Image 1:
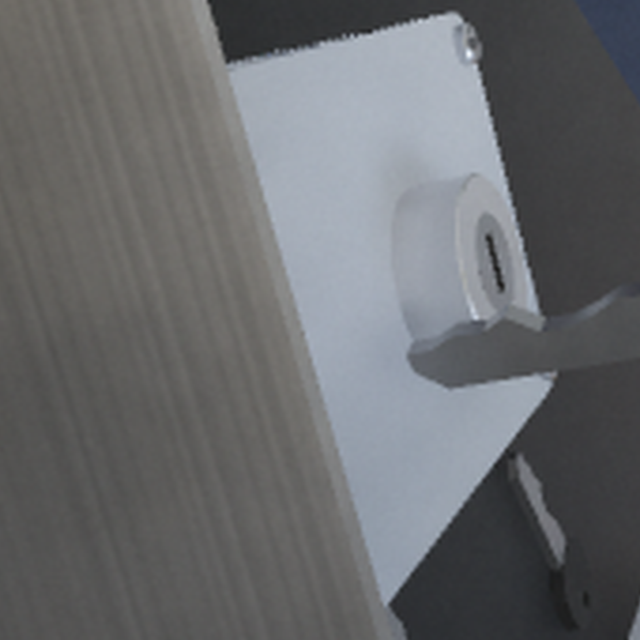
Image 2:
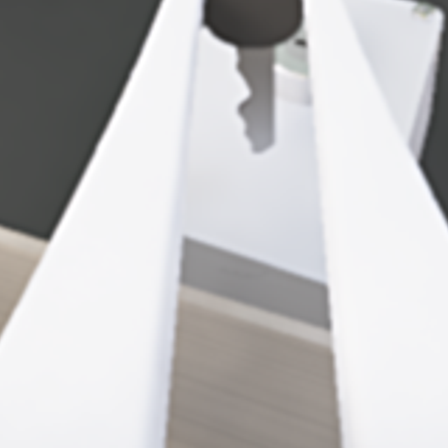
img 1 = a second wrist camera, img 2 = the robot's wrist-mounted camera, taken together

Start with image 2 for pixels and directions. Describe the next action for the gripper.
Swing the held key's back end 5 deg away from the camera, pivoting on its tip. Turn it 21 deg clockwise, as seen from its back end. Move the held key 12 mm right and 40 mm away from the camera. Then slide it straight in.
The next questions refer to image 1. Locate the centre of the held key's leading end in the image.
[413, 357]
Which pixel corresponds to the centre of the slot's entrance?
[495, 263]
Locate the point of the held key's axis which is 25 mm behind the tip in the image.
[626, 321]
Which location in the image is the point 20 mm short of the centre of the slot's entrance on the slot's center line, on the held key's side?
[633, 234]
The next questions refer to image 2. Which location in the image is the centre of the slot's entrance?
[310, 45]
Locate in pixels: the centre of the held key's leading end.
[257, 148]
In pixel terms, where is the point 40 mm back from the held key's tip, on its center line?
[253, 12]
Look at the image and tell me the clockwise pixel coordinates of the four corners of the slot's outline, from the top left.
[296, 38], [327, 45], [324, 51], [293, 44]
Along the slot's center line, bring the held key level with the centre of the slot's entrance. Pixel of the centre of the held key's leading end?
[257, 159]
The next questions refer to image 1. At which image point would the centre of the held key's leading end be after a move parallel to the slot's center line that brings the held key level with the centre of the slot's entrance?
[385, 363]
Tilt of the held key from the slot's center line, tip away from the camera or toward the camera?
away
